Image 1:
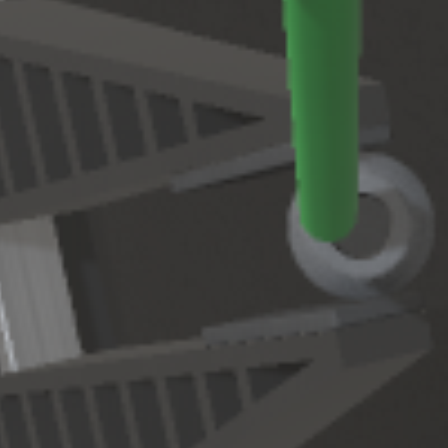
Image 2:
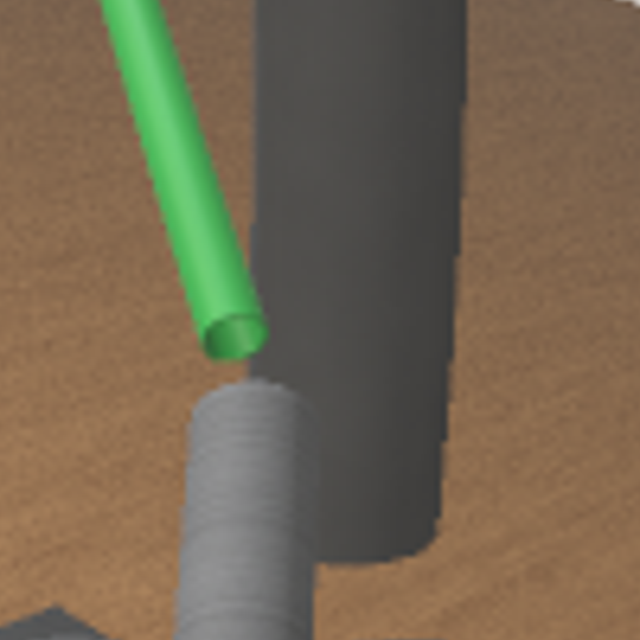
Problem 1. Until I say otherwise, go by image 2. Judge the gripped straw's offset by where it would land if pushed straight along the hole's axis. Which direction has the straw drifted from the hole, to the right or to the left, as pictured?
It has drifted to the left.
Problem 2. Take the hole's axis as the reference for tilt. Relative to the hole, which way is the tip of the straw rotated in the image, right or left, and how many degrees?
Right, 15 degrees
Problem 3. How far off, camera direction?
2.8 mm too close to the camera.
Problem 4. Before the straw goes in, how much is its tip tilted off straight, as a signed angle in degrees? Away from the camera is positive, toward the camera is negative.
-5°
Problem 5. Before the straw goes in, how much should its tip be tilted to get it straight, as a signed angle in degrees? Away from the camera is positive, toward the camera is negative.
+5°
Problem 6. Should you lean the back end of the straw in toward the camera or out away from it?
toward
